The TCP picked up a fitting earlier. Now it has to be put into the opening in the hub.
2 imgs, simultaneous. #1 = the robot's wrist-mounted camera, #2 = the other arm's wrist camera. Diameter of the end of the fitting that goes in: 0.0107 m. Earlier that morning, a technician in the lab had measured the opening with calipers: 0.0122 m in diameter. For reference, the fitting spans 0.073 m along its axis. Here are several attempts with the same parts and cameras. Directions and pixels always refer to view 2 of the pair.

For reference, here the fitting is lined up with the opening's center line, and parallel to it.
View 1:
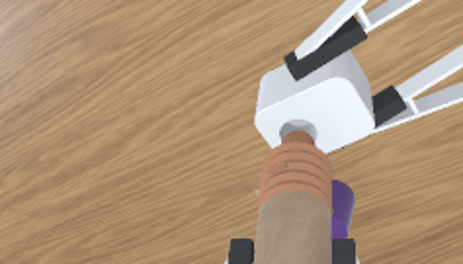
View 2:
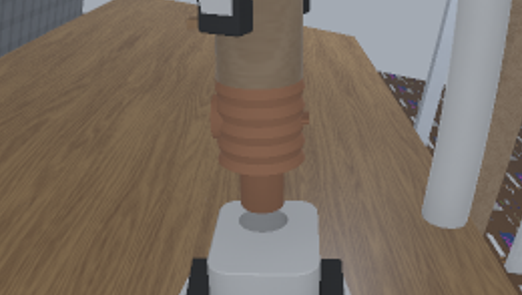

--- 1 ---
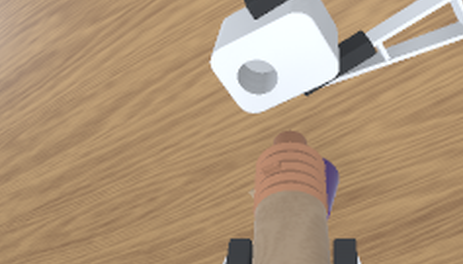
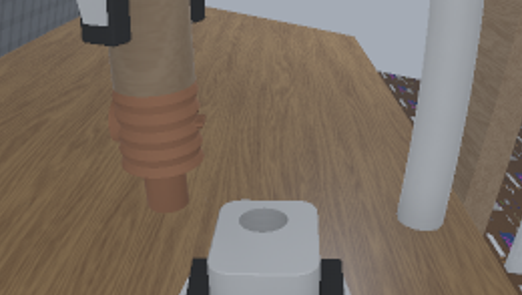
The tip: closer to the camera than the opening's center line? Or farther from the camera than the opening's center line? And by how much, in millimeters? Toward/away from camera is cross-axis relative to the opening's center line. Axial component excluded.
Farther, 7 mm

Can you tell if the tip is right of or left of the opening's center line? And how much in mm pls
Left, 23 mm

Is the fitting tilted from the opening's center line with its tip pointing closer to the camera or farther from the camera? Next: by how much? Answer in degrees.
Farther, 2°
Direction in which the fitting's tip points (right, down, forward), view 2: [0.02, 0.95, 0.32]
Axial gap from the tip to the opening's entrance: 3 mm

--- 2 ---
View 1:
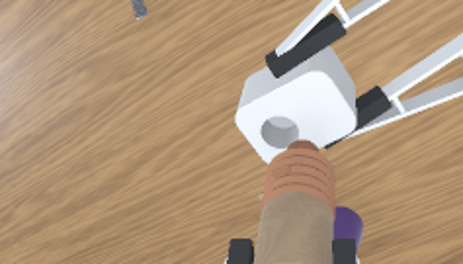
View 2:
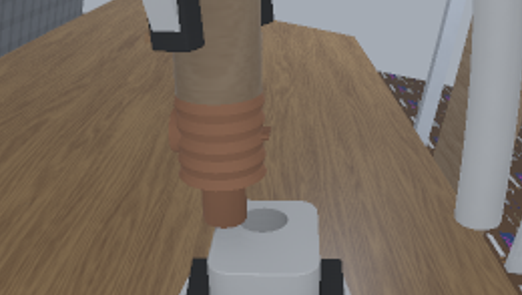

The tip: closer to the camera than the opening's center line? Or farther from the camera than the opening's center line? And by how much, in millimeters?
Closer, 2 mm

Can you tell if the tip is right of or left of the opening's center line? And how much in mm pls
Left, 9 mm

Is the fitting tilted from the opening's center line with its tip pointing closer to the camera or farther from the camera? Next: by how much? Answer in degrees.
0°
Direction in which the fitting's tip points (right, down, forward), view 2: [0.00, 0.96, 0.29]
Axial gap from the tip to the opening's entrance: 2 mm

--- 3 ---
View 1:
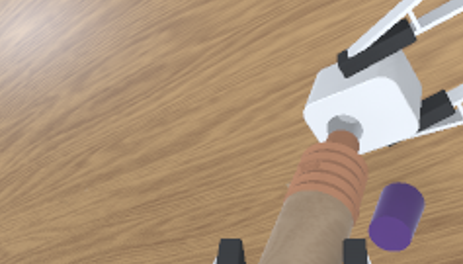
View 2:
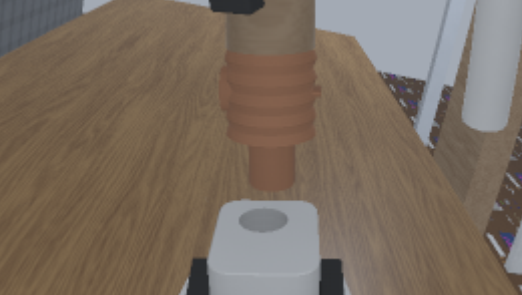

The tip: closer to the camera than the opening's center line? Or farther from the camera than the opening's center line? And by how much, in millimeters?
Closer, 3 mm

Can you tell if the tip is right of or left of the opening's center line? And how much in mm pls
Right, 2 mm

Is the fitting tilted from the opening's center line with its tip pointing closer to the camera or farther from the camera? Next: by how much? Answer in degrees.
Closer, 4°
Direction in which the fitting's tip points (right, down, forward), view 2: [0.00, 0.97, 0.22]
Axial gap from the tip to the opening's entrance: 12 mm

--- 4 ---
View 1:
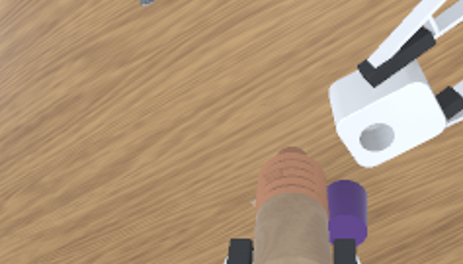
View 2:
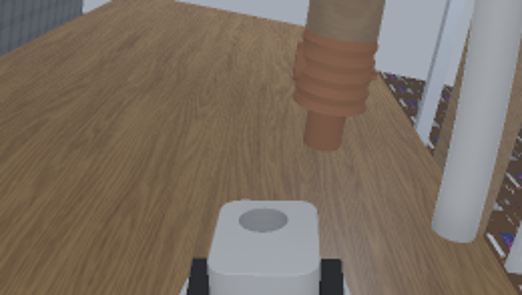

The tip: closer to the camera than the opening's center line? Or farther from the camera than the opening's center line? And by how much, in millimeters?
Farther, 25 mm

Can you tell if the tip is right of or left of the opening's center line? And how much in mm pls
Right, 15 mm

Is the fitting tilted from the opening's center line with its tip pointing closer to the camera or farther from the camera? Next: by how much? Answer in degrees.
Farther, 1°
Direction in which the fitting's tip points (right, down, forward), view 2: [-0.16, 0.94, 0.29]
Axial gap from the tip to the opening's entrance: 10 mm
